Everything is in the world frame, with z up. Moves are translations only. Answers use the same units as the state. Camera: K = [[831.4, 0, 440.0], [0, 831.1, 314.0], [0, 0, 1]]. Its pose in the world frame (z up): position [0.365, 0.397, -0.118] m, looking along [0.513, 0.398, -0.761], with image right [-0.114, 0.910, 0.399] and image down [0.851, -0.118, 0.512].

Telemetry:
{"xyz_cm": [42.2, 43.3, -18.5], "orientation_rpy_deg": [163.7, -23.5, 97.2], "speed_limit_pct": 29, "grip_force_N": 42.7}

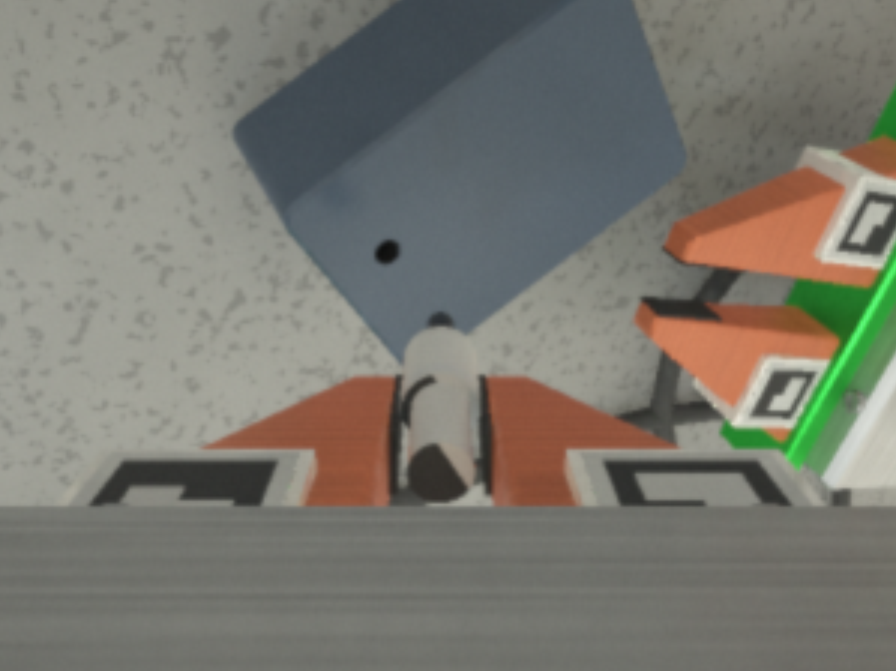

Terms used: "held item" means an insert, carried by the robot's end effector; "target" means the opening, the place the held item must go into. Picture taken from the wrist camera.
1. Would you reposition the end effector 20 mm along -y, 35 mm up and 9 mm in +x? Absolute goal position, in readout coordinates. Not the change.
[43.1, 41.3, -15.0]
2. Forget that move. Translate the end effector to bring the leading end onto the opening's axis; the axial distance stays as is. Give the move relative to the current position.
[-0.1, 0.0, 0.0]
